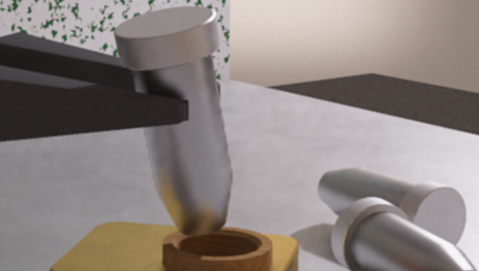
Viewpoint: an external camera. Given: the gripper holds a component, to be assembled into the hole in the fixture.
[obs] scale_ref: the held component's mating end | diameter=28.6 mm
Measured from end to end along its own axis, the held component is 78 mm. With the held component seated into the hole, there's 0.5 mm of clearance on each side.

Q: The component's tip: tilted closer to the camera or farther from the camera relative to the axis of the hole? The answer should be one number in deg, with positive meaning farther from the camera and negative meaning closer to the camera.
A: 8.5

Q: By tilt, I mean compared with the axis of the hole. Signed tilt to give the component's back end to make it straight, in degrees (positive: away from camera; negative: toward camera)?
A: +8.5°

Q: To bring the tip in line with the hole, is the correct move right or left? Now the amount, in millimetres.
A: 5.6 mm right

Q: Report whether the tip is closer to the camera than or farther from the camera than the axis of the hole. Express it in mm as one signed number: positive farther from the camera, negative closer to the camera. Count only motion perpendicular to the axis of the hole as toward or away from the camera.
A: 1.4

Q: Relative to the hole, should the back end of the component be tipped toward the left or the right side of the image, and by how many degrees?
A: Toward the right side, 9.8 degrees

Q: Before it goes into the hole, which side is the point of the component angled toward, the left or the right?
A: It's angled toward the right.

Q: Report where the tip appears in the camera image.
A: [201, 224]

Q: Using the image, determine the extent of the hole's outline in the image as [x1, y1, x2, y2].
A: [176, 230, 257, 255]

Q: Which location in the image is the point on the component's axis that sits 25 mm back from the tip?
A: [190, 161]

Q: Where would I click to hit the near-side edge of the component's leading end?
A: [202, 234]

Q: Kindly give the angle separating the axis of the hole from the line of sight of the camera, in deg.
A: 72.0

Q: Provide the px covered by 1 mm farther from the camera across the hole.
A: 0.8
